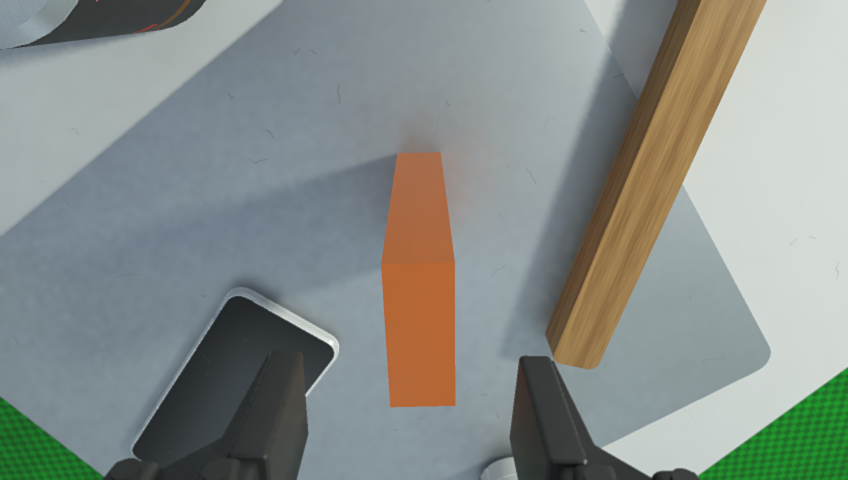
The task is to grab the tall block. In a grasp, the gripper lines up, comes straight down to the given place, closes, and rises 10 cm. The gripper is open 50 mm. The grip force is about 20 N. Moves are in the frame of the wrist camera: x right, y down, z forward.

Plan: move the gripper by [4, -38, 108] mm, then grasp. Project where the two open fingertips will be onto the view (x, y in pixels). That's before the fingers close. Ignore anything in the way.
[369, 236] and [482, 239]

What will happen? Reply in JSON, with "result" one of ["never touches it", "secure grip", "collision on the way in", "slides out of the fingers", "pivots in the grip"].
{"result": "secure grip"}

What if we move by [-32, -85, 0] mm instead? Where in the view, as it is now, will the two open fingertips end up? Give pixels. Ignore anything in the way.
[171, 41] and [380, 48]

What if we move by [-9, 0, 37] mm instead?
[303, 360] and [465, 363]
